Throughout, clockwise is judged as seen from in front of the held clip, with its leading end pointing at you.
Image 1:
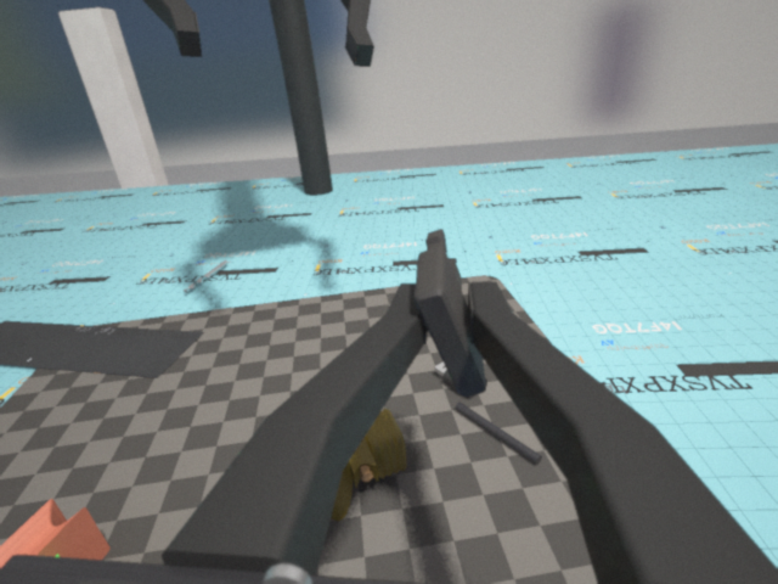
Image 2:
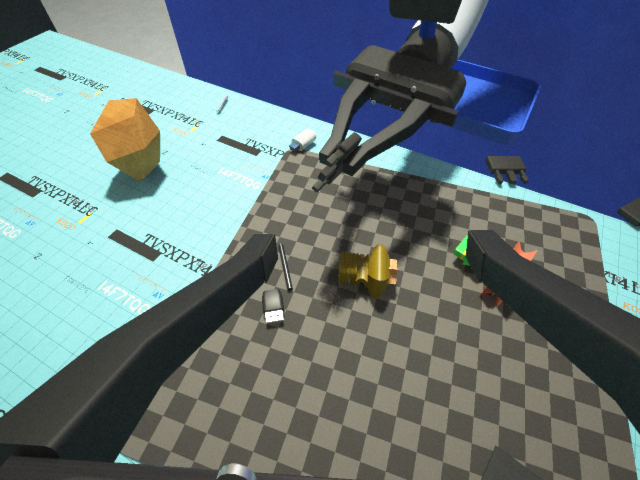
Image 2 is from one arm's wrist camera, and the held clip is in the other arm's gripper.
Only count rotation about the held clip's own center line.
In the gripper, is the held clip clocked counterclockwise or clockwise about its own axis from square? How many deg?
18° clockwise
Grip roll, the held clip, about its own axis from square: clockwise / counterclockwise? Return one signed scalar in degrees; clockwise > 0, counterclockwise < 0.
18
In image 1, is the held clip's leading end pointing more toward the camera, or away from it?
Away
